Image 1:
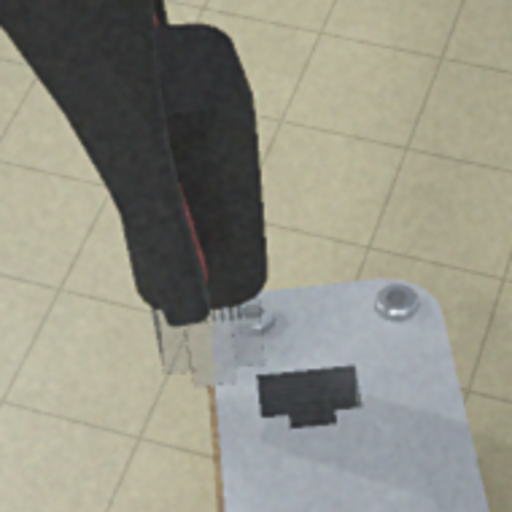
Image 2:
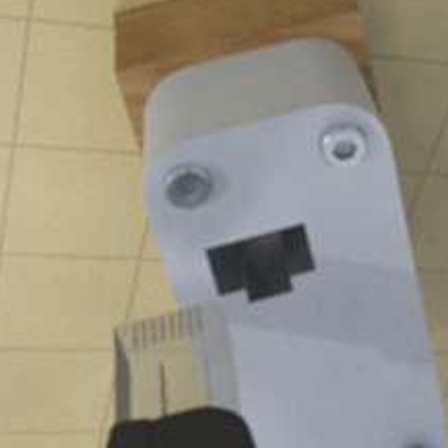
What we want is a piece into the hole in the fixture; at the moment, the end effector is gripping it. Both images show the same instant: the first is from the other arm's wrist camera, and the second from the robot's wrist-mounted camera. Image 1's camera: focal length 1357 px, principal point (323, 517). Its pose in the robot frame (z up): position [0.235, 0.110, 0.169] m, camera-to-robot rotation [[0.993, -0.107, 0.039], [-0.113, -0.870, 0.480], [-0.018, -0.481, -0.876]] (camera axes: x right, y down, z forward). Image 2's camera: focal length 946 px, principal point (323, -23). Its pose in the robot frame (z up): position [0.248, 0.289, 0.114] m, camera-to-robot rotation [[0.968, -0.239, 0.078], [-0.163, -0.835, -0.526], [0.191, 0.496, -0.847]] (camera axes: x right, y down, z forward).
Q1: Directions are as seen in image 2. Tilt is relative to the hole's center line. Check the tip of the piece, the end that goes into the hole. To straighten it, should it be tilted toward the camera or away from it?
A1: Away from it
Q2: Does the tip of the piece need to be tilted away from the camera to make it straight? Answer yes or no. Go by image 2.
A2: yes
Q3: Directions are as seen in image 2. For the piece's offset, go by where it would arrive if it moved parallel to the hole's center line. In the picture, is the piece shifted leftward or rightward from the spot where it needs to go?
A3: It's shifted leftward.
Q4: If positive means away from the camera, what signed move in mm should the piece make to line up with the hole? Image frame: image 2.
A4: -1.3 mm
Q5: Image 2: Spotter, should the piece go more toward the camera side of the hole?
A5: Yes
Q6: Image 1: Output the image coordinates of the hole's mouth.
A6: (308, 391)
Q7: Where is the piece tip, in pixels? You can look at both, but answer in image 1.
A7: (212, 347)
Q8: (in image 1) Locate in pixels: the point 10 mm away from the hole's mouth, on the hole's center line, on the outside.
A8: (305, 331)
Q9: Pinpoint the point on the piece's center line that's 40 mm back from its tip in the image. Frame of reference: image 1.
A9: (174, 82)
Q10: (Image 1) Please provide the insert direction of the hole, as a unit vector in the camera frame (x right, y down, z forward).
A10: [0.04, 0.62, 0.78]
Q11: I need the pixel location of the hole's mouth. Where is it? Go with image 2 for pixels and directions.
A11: (261, 259)
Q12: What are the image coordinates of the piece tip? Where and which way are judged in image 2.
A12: (173, 329)
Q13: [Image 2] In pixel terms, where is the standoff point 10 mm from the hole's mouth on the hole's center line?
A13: (270, 316)
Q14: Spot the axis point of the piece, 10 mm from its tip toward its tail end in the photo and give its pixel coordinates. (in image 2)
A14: (179, 409)
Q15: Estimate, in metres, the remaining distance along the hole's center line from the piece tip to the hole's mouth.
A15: 0.0085 m
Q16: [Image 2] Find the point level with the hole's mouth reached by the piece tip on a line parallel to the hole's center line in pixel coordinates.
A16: (172, 280)
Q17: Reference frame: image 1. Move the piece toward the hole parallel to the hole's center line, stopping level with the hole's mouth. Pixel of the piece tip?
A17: (219, 397)
